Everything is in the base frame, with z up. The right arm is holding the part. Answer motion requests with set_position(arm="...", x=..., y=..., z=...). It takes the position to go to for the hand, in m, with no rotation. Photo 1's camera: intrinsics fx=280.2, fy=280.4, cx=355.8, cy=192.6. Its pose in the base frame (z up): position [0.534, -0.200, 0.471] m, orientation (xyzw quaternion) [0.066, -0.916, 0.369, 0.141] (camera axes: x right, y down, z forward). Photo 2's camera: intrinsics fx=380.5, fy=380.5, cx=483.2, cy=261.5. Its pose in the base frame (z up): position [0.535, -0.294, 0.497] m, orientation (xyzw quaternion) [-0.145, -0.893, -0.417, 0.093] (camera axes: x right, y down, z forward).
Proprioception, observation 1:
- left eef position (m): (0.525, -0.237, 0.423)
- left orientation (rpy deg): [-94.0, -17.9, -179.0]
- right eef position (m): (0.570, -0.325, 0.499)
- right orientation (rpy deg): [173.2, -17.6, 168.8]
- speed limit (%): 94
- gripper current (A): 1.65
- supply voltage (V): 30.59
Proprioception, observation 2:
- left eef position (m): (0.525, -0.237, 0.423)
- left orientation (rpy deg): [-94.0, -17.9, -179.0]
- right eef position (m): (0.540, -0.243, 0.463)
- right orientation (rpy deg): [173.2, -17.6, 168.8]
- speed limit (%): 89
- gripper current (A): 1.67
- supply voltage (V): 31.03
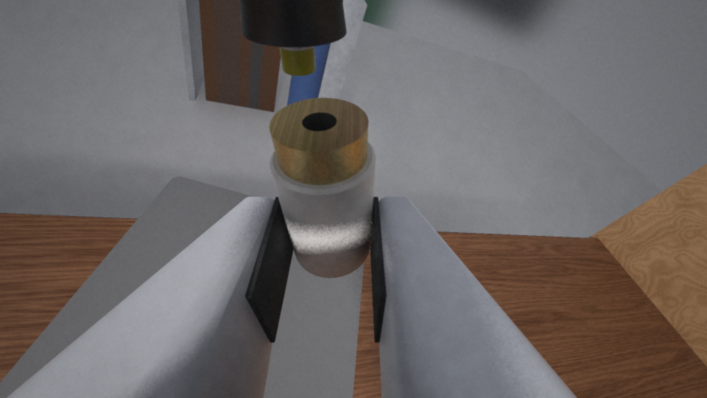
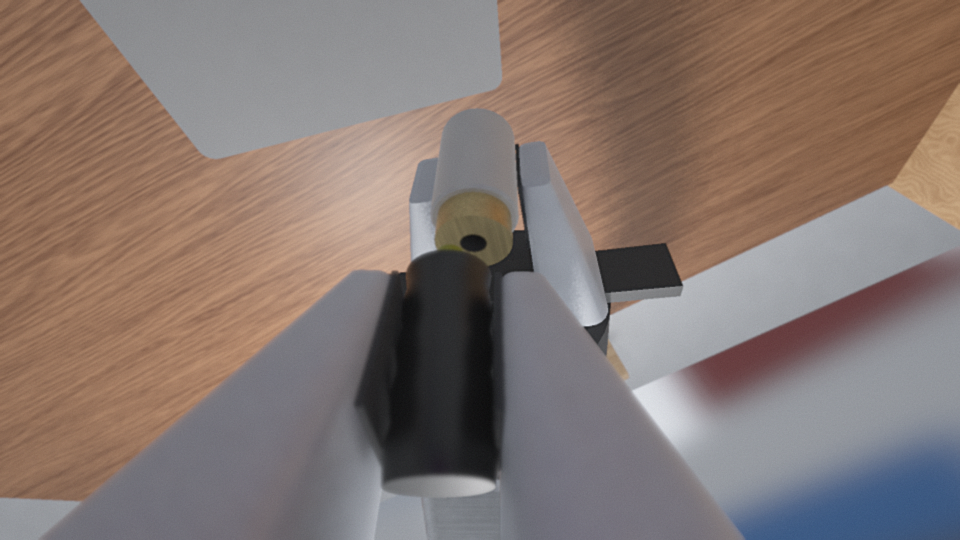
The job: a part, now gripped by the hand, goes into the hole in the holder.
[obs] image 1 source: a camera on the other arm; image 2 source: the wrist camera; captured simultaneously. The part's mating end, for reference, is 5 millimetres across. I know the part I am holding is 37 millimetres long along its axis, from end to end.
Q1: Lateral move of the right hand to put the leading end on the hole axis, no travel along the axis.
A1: set_position(arm="right", x=0.537, y=-0.238, z=0.464)

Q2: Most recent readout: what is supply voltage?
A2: 31.03 V

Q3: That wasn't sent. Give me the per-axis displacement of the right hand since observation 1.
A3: (-0.030, 0.082, -0.036)
